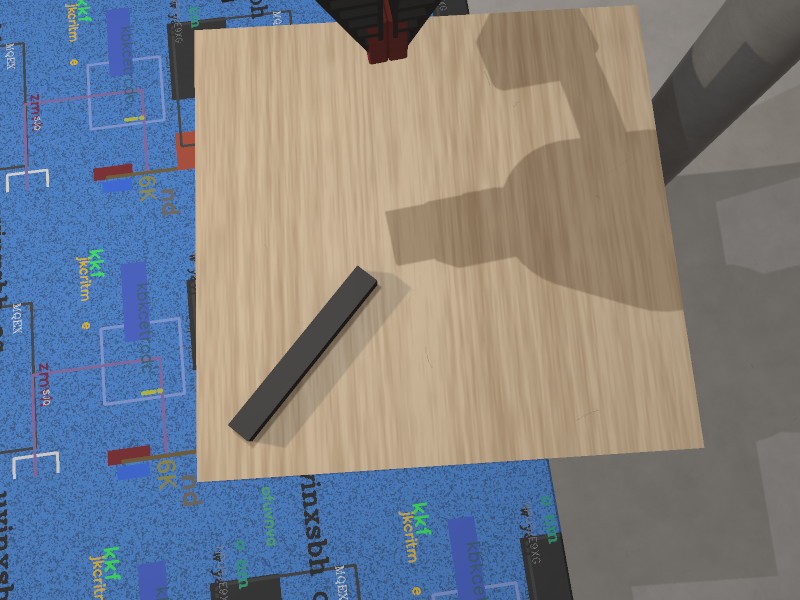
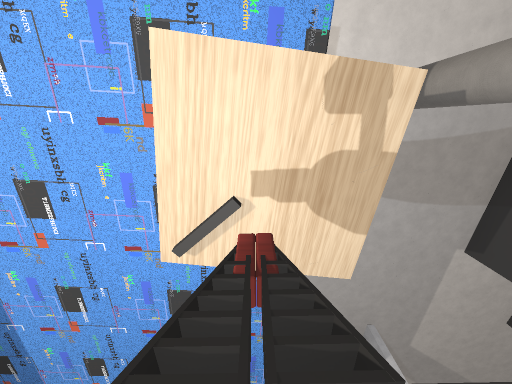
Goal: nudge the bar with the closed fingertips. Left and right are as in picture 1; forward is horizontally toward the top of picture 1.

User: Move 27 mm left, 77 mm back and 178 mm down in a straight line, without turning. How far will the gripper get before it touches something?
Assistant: All the way
